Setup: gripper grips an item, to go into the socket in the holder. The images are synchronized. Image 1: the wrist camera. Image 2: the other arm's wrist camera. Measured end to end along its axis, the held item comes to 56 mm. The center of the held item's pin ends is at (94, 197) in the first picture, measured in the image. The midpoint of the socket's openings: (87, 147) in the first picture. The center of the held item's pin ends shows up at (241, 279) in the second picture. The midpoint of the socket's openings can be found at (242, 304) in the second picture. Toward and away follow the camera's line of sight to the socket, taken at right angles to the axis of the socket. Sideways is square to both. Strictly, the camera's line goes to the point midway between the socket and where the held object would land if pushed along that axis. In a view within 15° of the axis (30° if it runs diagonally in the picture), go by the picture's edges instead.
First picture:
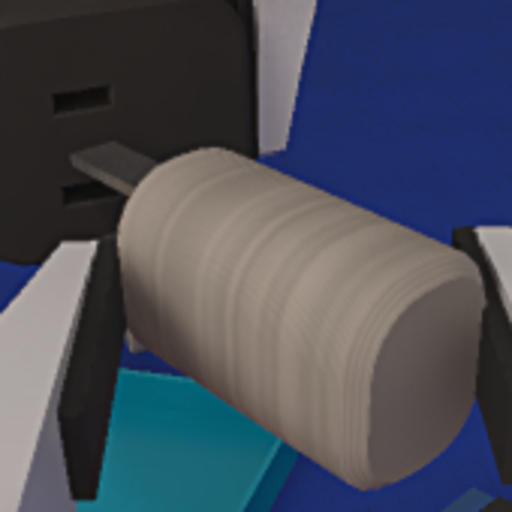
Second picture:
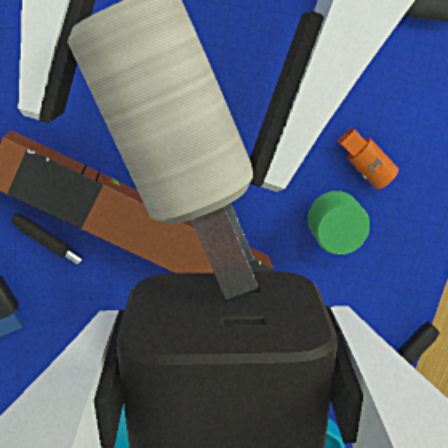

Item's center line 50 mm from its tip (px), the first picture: (383, 357)
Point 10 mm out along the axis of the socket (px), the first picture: (104, 177)
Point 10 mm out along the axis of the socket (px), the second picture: (242, 255)
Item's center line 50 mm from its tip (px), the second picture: (134, 37)
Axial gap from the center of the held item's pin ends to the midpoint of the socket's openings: 2.4 mm
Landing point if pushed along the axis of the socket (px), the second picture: (241, 290)
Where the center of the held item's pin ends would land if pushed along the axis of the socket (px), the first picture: (90, 190)
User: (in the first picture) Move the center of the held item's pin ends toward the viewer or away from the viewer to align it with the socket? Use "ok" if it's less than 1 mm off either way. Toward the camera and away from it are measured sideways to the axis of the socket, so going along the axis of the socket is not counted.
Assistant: Toward
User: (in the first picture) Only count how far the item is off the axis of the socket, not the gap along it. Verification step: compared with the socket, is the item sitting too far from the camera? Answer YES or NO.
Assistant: YES
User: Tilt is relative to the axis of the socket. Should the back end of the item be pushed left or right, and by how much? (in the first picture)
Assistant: Left, 20°
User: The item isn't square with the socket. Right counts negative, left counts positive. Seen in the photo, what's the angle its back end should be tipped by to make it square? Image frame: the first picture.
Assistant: 20°
